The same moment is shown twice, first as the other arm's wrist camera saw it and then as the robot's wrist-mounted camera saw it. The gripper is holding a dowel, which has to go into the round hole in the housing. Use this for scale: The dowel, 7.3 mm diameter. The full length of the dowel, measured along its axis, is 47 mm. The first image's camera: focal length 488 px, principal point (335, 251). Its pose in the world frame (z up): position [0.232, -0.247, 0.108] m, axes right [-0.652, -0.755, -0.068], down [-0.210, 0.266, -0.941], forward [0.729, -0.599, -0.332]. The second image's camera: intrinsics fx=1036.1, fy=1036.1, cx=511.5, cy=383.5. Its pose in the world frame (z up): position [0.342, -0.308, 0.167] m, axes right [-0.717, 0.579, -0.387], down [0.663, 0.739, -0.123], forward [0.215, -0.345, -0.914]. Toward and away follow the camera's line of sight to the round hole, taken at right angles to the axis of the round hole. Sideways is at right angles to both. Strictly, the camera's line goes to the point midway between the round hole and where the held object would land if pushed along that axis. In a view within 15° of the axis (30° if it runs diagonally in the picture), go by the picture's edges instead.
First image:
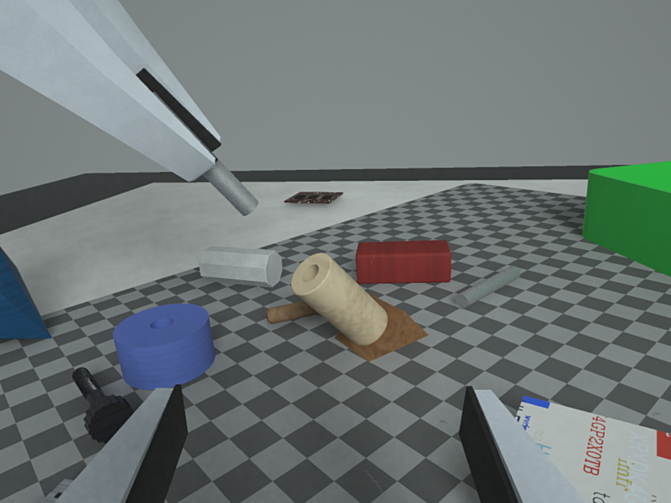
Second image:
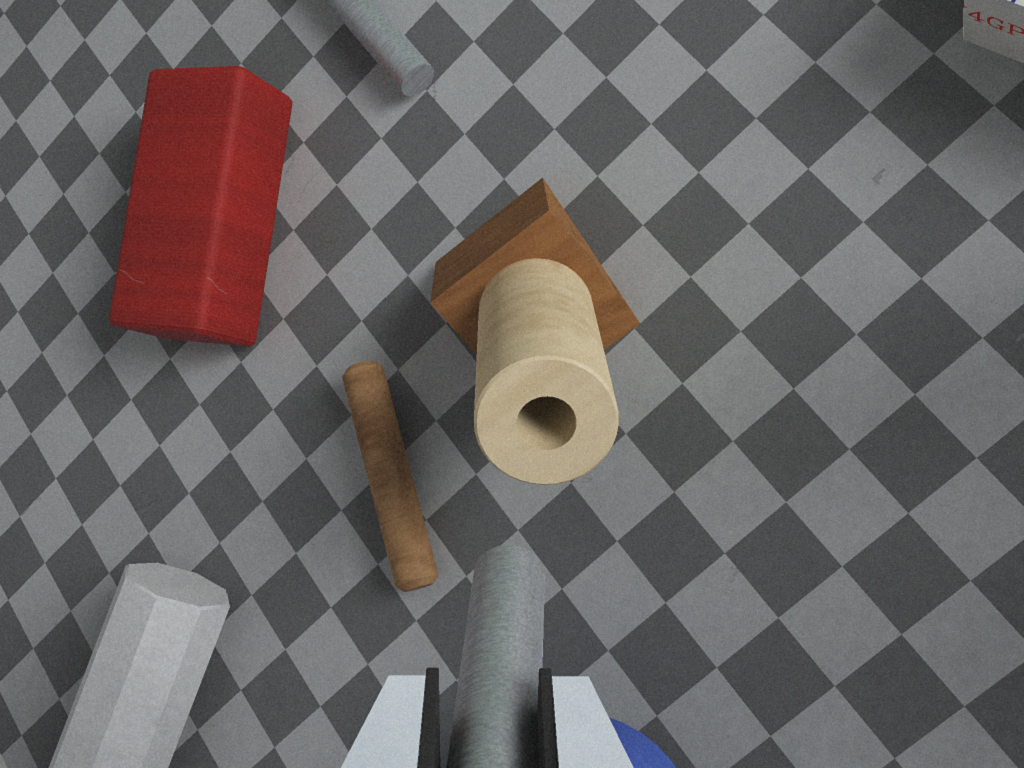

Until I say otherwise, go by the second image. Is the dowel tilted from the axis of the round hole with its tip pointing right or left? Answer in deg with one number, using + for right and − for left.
3
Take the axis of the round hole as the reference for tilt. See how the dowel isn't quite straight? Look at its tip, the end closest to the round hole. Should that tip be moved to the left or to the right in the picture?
Left
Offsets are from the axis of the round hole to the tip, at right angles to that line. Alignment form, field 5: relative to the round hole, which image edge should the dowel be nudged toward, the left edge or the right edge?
Right edge
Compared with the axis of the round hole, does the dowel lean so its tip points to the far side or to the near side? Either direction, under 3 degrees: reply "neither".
neither
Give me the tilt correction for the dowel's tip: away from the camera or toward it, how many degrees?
Toward the camera, 2°
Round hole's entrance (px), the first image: (310, 273)
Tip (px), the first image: (250, 207)
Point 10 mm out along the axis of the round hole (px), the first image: (293, 258)
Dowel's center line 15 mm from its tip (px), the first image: (220, 177)
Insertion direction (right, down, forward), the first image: [0.58, 0.57, 0.58]
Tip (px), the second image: (509, 575)
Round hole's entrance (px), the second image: (546, 423)
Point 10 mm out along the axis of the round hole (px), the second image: (549, 460)
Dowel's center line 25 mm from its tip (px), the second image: (494, 752)
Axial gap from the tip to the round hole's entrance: 0.034 m
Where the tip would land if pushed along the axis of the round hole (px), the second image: (506, 423)
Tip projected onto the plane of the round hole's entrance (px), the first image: (310, 263)
